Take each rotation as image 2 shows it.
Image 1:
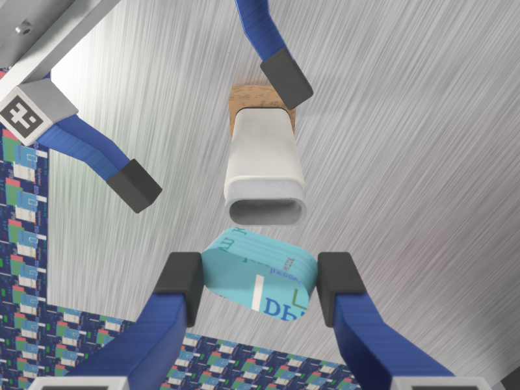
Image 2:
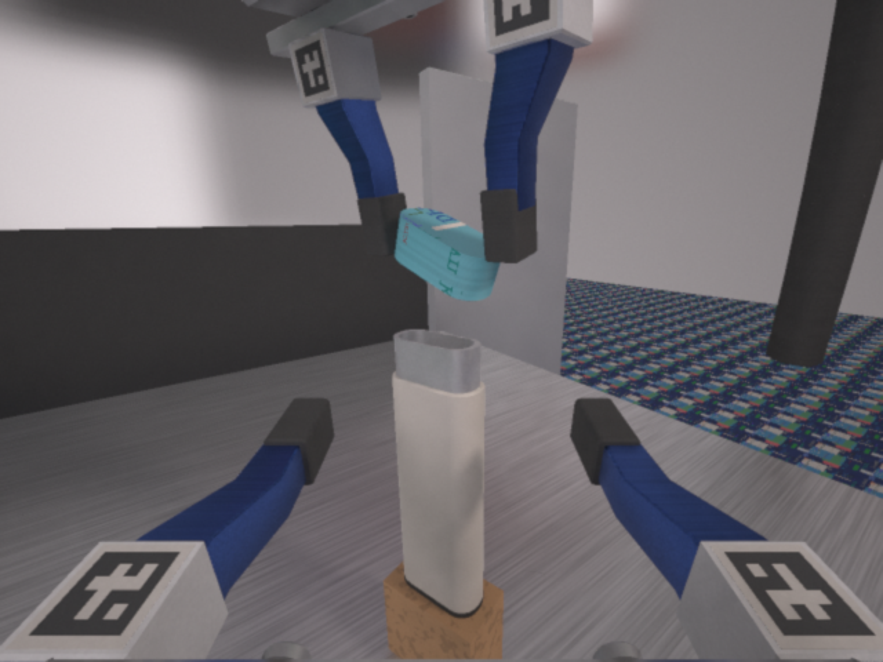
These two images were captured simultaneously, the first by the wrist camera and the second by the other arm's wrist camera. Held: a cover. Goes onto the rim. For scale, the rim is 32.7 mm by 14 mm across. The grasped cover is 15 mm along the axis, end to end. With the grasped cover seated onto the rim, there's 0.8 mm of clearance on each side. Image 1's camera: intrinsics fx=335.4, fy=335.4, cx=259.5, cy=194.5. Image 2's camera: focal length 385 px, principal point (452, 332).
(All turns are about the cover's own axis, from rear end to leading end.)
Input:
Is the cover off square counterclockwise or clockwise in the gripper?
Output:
clockwise
